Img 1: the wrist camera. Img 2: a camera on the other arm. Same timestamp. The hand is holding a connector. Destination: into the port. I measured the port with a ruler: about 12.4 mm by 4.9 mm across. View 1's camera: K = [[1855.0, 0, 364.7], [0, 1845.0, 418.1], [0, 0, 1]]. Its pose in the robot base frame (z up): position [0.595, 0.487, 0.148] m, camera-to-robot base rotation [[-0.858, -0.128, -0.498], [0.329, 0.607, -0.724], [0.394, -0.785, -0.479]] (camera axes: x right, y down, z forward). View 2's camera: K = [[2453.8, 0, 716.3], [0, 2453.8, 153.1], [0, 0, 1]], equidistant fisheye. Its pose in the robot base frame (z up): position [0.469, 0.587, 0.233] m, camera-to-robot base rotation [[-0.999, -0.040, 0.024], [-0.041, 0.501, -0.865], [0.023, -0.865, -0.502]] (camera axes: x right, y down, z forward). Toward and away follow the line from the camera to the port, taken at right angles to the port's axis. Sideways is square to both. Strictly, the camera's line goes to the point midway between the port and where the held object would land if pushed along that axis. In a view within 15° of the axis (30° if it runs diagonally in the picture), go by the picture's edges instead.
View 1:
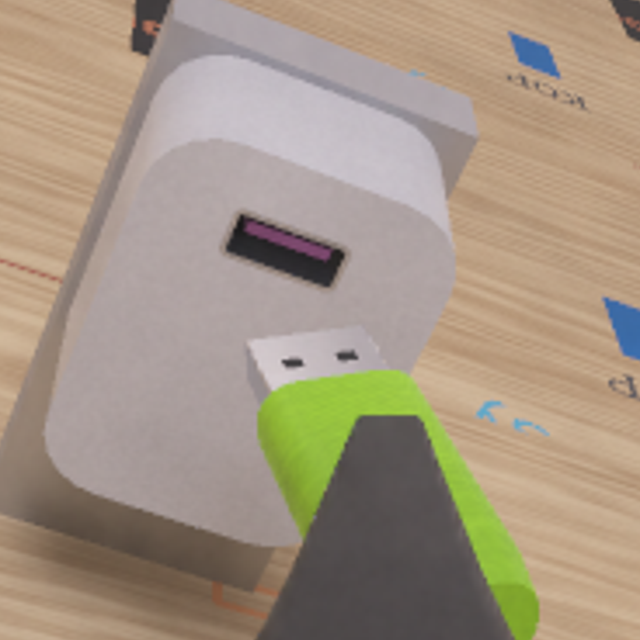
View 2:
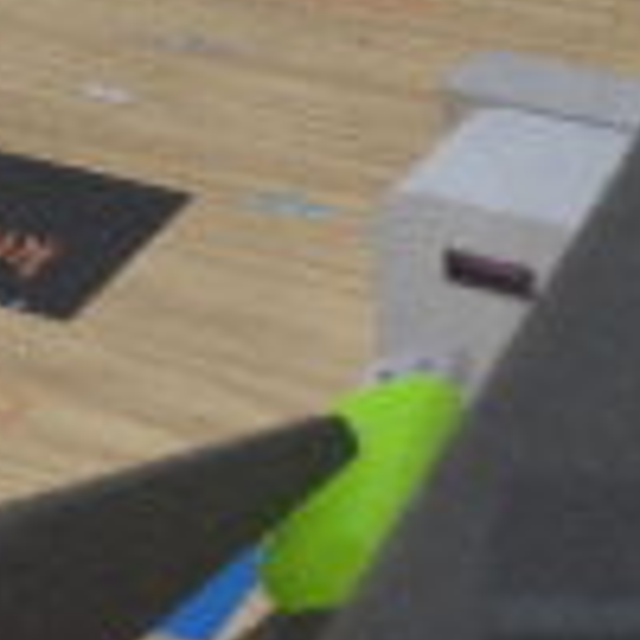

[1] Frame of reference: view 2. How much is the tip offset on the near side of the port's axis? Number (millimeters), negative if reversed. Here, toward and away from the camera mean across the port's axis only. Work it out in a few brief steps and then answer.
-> View 2: tip at [424, 363], port at [489, 275]
View 1: tip at [304, 351], port at [285, 251]
Let g be the gap along the axis, d the offset away from view 2's camera, and s the offset to the right in view 2
s ≈ 1.1 mm
In view 2 it looks 13.2 mm out along the axis: 0.66 g + 0.75 d = 13.2
In view 1 it looks 2.0 mm across the axis (right is positive): -0.83 d + 0.56 s = 2.0
Solving: g = 21.9 mm, d = -1.7 mm
So: 1.7

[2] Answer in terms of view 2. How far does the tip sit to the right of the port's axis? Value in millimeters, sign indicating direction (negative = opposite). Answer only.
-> 1.1

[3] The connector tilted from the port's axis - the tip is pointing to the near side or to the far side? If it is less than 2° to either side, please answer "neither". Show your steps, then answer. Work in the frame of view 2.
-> Tip at [424, 363]
30 mm back along its center line: [359, 494]
If it were straight, that would be at [303, 505]
The difference has a component of 38.4 px to the near side
At about 6.03 px/mm, that's 38.4 / 6.03 = 6.4 mm
Its rear end leans asin(6.4 / 30) = 12° that way, so its tip points to the far side
So: far side

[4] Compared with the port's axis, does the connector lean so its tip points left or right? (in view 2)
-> left

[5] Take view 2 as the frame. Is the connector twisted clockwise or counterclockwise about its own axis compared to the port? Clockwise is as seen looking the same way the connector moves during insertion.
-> counterclockwise

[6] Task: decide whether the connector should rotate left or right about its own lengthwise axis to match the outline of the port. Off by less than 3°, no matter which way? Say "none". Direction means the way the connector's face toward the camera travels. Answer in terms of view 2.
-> right

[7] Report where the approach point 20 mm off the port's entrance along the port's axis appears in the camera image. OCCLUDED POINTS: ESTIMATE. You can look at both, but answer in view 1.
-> [285, 342]

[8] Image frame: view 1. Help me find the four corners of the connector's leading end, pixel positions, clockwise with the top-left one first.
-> [245, 339], [363, 323], [363, 363], [246, 379]

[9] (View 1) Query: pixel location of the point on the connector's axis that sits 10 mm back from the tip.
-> [331, 402]

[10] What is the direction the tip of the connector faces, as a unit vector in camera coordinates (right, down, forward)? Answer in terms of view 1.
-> [-0.28, -0.51, 0.81]

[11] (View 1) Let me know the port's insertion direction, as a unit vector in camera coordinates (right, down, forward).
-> [-0.03, -0.53, 0.85]

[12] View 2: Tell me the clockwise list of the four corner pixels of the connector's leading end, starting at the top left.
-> [373, 359], [462, 336], [476, 368], [387, 390]

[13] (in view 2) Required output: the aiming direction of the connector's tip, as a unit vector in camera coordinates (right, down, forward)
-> [0.14, -0.40, 0.90]

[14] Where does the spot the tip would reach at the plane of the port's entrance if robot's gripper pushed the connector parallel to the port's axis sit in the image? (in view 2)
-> [502, 273]

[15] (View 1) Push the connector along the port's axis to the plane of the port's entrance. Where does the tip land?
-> [303, 251]

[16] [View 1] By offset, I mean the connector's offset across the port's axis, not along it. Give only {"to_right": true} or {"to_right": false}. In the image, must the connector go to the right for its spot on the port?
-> {"to_right": false}
